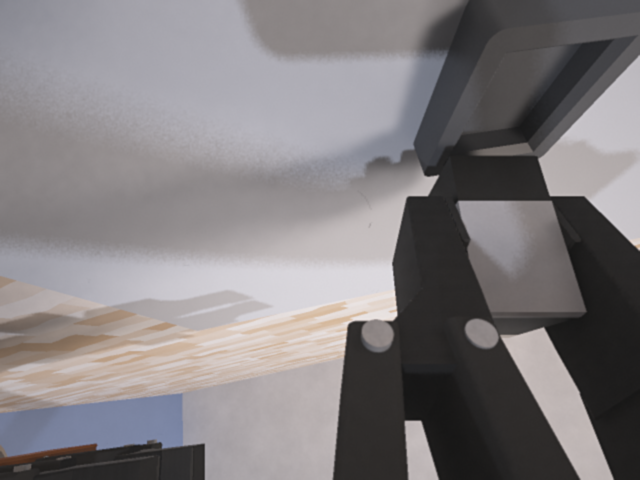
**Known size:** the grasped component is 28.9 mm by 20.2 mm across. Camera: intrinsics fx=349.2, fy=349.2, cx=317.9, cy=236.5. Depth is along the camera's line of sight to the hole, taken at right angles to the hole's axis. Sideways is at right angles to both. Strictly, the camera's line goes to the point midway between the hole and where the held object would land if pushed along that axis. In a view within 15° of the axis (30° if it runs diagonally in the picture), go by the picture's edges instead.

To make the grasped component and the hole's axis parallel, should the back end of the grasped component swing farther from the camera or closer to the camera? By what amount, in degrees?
6 degrees farther

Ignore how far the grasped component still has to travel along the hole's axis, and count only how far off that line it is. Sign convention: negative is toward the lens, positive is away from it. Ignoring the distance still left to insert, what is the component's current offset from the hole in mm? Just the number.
11

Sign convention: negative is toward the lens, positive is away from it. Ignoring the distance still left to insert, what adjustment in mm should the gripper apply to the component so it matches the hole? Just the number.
-11

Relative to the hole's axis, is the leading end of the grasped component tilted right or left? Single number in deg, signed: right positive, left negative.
8

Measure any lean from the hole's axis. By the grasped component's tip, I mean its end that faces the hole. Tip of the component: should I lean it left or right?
Left.

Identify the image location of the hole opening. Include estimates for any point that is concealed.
(522, 112)

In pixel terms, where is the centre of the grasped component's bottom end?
(468, 187)

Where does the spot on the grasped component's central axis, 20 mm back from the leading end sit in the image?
(482, 256)

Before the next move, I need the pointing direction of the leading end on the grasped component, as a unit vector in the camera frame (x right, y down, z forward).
[0.00, -0.91, 0.41]

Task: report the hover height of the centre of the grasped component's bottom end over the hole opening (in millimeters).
6

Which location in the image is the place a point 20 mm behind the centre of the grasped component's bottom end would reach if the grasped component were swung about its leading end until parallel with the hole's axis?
(496, 255)

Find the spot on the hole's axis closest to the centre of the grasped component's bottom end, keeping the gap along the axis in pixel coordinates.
(534, 134)

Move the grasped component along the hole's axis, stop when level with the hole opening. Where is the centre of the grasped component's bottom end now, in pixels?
(460, 167)
